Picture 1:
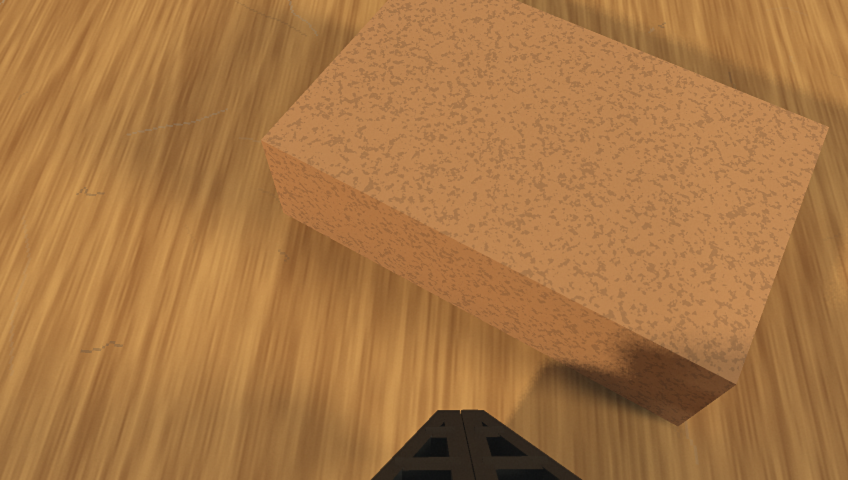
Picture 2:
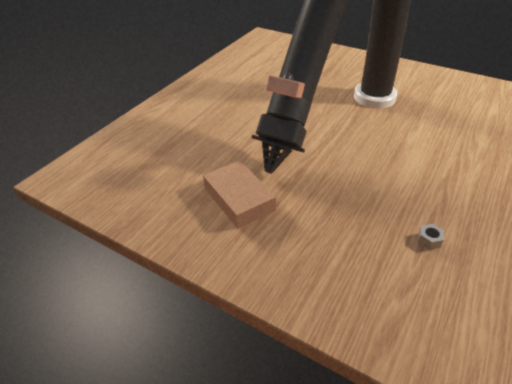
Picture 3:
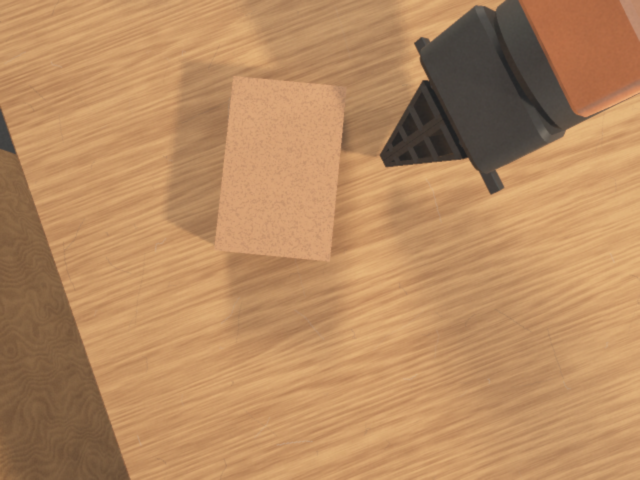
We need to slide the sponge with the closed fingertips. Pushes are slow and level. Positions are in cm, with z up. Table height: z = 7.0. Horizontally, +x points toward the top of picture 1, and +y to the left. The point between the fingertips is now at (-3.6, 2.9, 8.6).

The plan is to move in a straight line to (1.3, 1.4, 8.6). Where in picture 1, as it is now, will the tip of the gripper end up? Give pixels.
(517, 232)

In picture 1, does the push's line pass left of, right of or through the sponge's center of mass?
Through it

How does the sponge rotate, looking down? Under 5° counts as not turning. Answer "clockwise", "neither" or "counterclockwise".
neither

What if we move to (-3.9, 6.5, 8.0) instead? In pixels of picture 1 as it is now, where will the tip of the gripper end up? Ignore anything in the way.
(280, 465)
